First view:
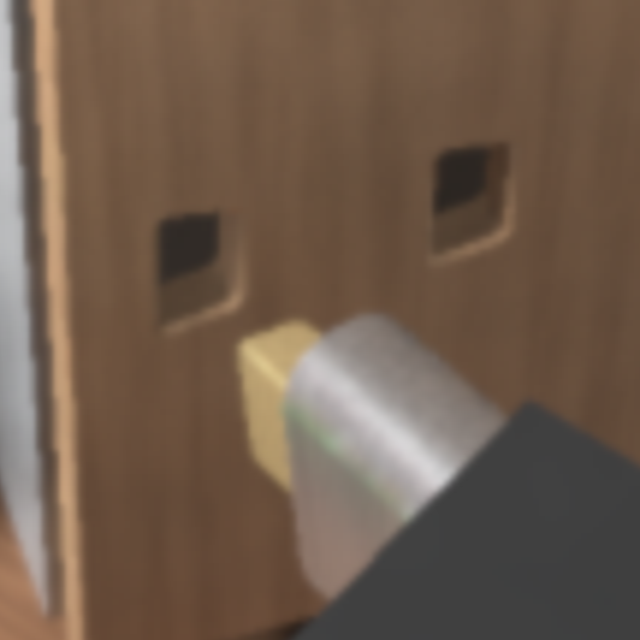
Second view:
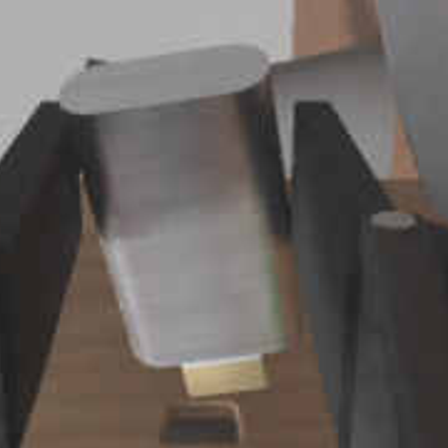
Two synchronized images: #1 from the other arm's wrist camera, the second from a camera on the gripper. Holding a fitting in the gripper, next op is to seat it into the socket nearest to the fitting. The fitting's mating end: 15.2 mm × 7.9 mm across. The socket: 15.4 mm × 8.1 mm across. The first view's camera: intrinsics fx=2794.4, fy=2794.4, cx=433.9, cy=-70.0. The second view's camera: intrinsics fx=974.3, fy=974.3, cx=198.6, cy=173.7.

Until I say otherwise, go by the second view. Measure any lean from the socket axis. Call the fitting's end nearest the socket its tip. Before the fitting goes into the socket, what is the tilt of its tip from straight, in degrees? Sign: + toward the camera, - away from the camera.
+15.2°
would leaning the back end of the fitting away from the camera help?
no
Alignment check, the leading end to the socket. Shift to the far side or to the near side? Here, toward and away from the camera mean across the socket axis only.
near side
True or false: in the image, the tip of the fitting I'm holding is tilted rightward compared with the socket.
True
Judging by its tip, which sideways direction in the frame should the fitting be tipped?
Left
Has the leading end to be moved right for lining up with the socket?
no
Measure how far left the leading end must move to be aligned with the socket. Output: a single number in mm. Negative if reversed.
5
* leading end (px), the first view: [277, 383]
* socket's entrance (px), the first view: [198, 269]
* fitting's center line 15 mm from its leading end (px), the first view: [369, 468]
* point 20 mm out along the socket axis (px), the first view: [265, 422]
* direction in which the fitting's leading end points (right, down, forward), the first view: [-0.60, -0.41, 0.68]
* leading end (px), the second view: [228, 377]
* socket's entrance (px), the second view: [201, 423]
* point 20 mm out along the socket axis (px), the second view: [201, 377]
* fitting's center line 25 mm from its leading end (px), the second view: [207, 280]
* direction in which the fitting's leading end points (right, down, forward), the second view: [0.16, 0.79, 0.59]
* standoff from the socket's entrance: 12 mm
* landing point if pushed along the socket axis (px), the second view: [227, 403]
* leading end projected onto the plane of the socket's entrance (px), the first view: [238, 294]
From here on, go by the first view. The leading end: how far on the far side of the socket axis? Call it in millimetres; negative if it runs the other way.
6
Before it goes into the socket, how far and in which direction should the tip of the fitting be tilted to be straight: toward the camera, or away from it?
5.1° toward the camera
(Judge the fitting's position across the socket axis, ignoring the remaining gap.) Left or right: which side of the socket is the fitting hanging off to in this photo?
right
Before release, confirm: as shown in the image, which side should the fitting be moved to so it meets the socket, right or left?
Left
